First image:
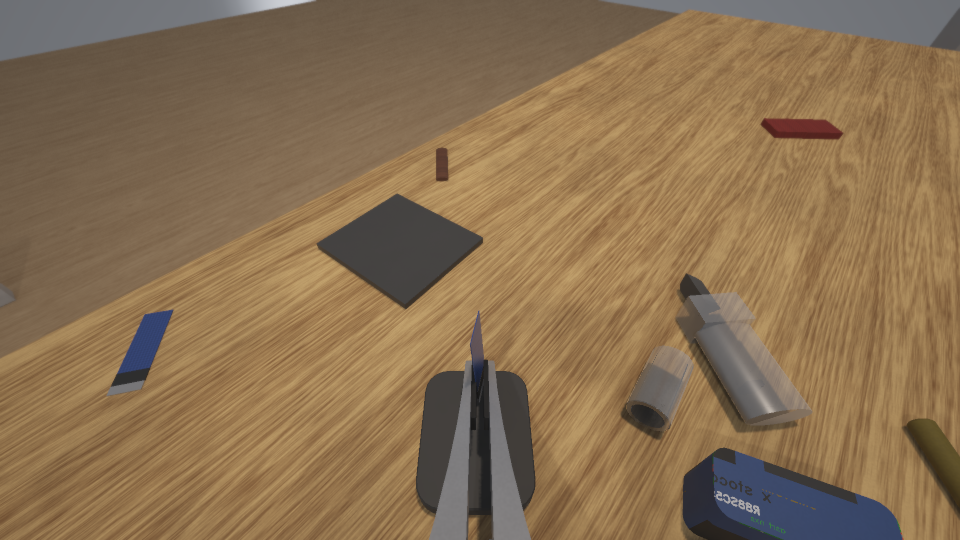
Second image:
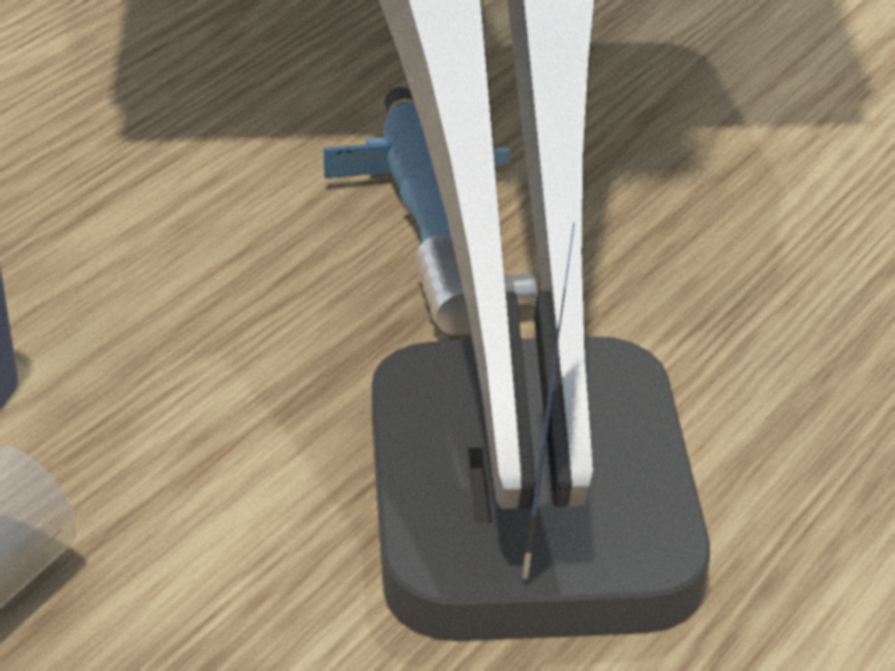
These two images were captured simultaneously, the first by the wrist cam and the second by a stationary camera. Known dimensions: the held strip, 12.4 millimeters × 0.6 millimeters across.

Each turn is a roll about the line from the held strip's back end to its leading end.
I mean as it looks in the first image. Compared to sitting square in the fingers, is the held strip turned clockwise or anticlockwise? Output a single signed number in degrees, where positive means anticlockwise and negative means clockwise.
-12
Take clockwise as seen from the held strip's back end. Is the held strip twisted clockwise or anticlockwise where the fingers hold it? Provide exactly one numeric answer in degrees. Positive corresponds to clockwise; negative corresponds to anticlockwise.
+12
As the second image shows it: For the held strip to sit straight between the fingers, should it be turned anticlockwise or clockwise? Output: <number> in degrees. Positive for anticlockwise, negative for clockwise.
+12
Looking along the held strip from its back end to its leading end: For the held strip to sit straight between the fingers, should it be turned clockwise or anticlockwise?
Anticlockwise
